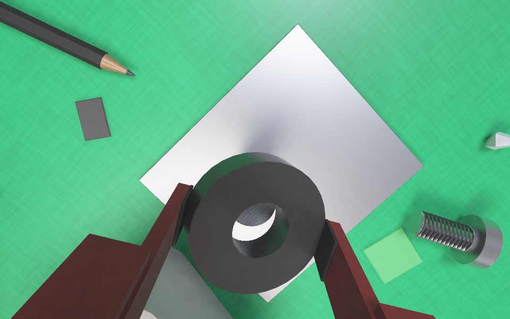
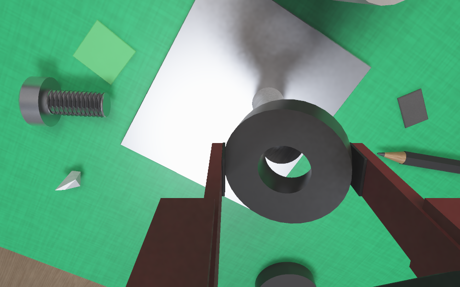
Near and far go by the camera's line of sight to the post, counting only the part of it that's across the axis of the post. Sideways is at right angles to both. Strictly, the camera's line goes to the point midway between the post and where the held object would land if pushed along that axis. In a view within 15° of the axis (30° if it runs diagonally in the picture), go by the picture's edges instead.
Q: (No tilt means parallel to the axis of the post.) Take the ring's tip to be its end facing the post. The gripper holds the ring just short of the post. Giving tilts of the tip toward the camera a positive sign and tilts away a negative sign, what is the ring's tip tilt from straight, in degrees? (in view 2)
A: -7°
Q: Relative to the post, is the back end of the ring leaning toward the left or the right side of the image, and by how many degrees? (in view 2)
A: Toward the left side, 17 degrees
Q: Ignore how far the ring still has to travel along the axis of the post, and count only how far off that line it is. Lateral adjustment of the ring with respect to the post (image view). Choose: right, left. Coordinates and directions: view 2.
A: Left
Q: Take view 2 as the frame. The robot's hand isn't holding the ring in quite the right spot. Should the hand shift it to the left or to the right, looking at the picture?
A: It should shift it to the left.
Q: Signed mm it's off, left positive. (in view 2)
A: -0.9 mm
